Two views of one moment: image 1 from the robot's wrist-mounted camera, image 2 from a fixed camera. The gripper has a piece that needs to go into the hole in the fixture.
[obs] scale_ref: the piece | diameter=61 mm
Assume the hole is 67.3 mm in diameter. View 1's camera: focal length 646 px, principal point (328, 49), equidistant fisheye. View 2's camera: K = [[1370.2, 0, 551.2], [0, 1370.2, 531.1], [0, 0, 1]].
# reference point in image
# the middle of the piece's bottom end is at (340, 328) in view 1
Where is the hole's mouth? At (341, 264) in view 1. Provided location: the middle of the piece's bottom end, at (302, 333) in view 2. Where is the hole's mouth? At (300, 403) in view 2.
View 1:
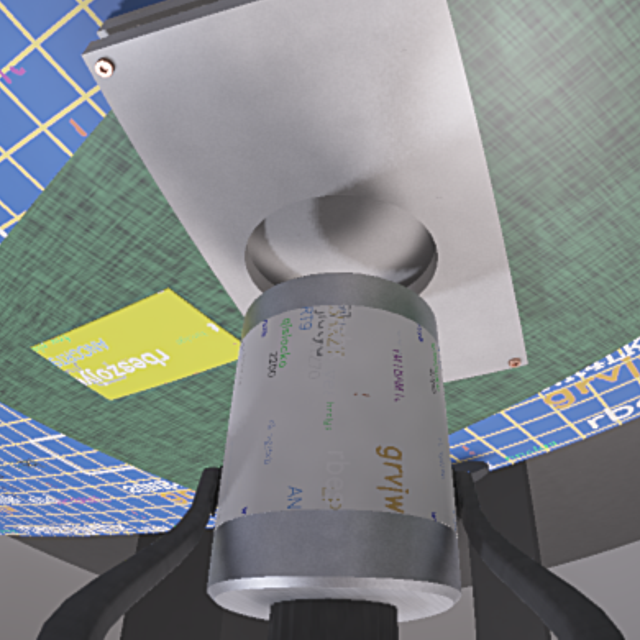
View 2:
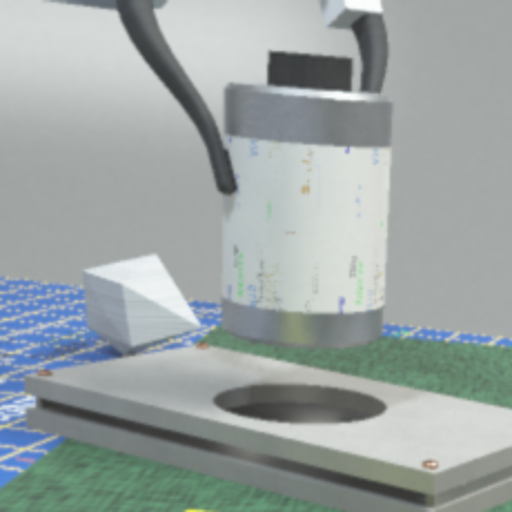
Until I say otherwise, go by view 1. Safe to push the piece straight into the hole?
Yes. It's lined up and straight, so guide it straight in.
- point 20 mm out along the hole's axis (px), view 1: (340, 310)
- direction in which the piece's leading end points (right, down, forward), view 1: [0.03, -0.50, 0.87]
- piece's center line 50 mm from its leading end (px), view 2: (306, 201)
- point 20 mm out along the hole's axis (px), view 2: (302, 352)
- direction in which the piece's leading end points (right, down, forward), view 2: [-0.08, 0.95, 0.31]
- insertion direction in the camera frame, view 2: [-0.08, 0.95, 0.31]
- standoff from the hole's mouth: 27.4 mm
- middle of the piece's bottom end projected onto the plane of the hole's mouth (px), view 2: (300, 403)
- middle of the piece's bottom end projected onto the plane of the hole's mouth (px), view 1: (341, 264)
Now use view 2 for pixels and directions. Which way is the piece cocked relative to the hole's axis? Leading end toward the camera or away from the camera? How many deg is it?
0.0°
